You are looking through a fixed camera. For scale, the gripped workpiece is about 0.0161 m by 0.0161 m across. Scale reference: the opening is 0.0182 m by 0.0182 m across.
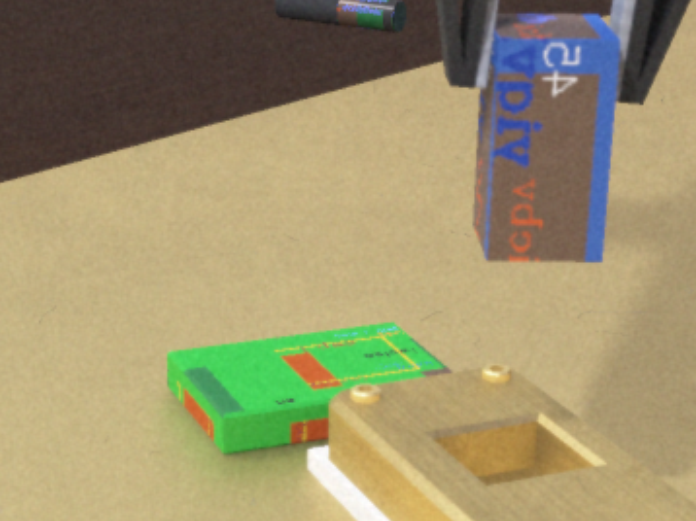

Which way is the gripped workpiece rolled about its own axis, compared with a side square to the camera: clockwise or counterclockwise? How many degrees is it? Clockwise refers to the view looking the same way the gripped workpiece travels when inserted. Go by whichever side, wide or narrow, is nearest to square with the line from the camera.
counterclockwise, 10°

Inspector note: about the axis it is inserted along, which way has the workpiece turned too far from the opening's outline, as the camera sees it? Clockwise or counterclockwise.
clockwise

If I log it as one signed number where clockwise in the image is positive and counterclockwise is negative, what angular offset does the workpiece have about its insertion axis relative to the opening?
21°

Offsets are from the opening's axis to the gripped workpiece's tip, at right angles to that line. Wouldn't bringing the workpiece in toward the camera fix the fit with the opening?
No

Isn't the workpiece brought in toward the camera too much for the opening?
Yes
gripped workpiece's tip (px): [535, 243]
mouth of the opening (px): [514, 447]
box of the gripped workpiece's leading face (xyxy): [472, 225, 602, 262]
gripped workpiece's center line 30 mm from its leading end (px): [549, 32]
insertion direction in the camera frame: [-0.02, 0.91, 0.40]
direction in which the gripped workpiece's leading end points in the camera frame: [-0.02, 0.92, 0.40]
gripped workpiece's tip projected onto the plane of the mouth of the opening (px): [522, 452]
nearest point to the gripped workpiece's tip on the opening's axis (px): [527, 239]
